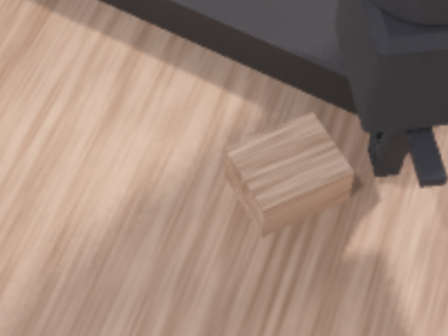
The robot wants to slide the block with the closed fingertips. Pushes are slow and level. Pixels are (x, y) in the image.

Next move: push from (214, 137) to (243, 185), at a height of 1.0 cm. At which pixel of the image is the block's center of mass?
(287, 173)

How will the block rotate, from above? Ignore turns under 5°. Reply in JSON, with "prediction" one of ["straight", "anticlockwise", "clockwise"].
{"prediction": "anticlockwise"}
